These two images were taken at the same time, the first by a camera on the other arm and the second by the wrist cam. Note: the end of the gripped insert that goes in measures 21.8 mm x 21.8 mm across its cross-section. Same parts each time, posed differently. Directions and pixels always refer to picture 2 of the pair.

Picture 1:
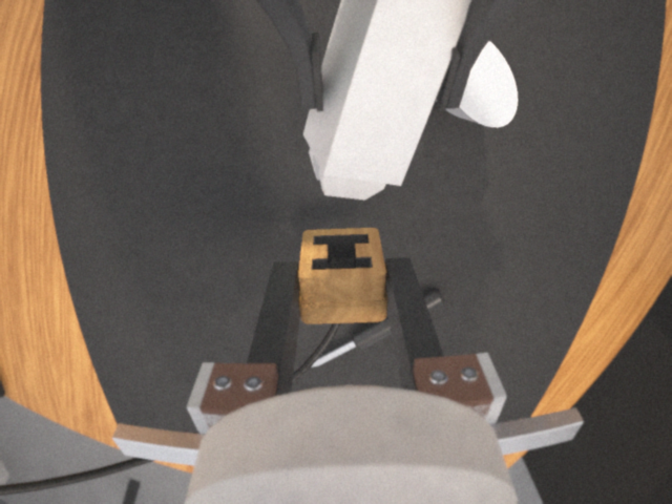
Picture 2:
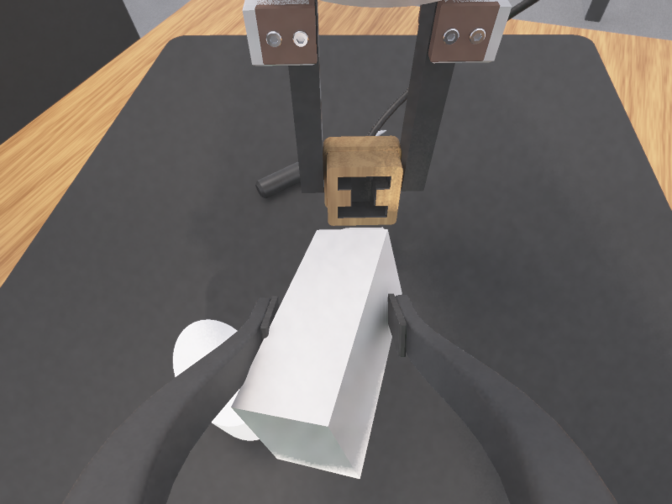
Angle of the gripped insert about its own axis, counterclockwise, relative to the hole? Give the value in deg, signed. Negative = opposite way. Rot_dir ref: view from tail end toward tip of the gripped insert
15
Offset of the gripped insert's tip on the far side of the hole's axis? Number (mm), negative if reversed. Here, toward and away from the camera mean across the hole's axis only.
0.0
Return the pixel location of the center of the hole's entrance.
[363, 198]

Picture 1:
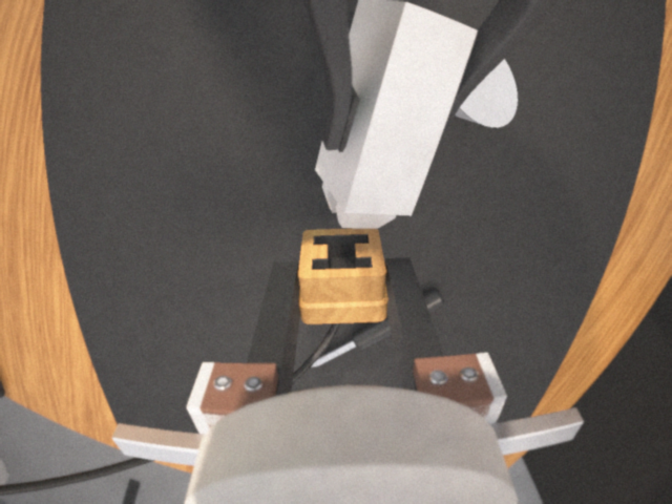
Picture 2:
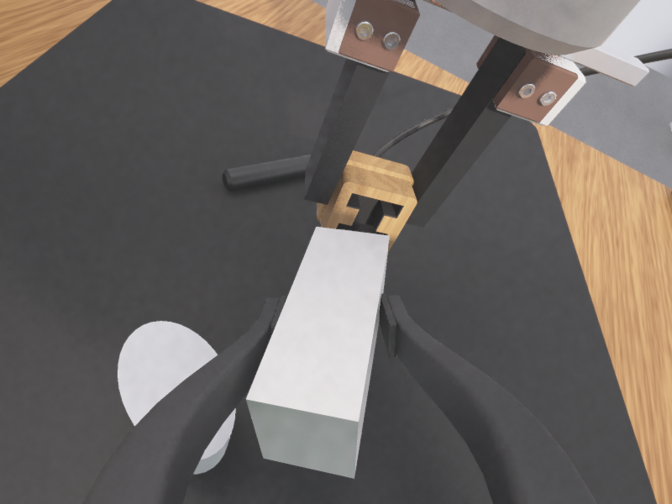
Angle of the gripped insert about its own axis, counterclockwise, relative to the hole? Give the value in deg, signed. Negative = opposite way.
19
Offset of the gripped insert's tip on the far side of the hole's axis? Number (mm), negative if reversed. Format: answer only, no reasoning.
1.4
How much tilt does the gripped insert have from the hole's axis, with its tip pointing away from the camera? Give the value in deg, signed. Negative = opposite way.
6
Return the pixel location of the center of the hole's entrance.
[367, 220]

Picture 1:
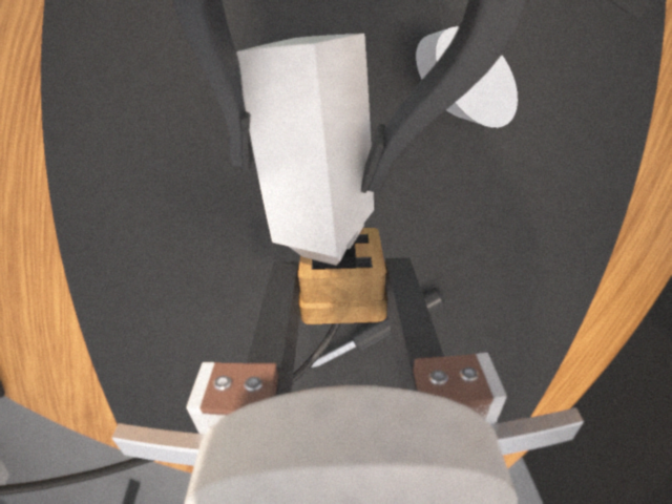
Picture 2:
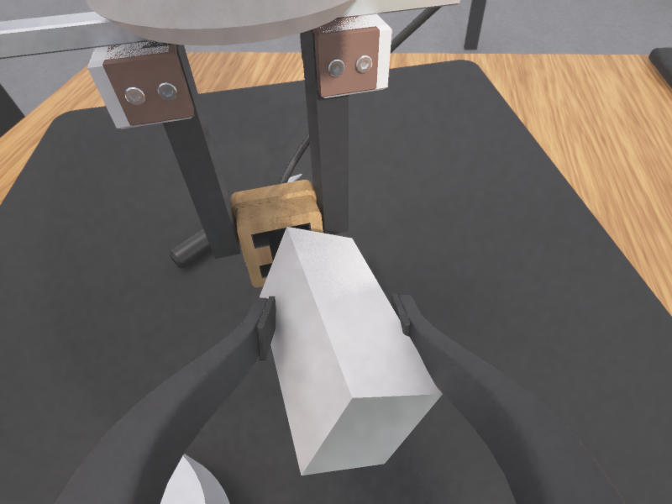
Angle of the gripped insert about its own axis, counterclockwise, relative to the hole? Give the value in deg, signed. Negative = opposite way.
-27
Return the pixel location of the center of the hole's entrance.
[285, 251]
